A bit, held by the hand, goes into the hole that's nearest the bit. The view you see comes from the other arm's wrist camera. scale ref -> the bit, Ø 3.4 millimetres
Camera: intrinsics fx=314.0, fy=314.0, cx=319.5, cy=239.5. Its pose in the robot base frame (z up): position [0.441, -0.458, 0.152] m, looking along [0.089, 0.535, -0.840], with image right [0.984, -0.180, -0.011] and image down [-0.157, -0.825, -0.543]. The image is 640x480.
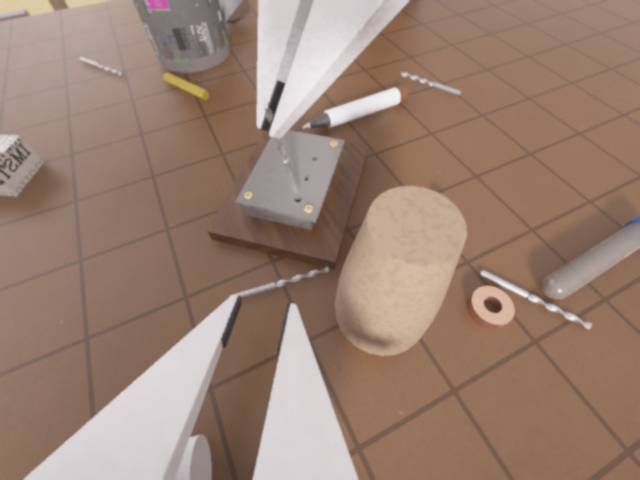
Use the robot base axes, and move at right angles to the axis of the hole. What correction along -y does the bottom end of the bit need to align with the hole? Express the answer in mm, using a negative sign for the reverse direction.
2.5
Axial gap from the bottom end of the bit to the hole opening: 3.3 mm
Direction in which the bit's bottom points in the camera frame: [0.17, 0.51, 0.85]
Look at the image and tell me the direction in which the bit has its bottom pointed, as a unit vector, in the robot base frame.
[0.16, 0.01, -0.99]
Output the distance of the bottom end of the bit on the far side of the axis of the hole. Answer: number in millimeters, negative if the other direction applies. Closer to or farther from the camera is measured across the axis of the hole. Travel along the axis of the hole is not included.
2.5
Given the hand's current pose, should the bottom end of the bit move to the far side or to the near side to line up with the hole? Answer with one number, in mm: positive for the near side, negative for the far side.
2.5
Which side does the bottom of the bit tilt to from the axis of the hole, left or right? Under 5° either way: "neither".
Right
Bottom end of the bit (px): (296, 191)
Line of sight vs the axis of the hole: 40°
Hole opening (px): (298, 199)
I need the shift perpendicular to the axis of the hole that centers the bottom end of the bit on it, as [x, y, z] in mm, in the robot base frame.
[0.1, -2.5, 0.0]
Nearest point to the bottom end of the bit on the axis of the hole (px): (297, 195)
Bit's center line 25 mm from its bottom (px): (284, 157)
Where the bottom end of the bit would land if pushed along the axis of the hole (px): (297, 195)
